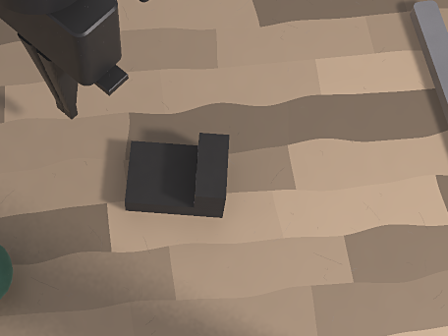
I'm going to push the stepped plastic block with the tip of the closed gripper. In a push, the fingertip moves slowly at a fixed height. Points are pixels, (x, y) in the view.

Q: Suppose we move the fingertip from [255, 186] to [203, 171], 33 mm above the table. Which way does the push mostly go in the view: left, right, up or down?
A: left

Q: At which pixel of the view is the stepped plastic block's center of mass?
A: [186, 176]

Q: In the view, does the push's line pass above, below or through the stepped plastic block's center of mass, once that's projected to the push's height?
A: Through it

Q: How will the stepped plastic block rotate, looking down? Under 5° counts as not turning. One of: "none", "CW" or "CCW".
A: none
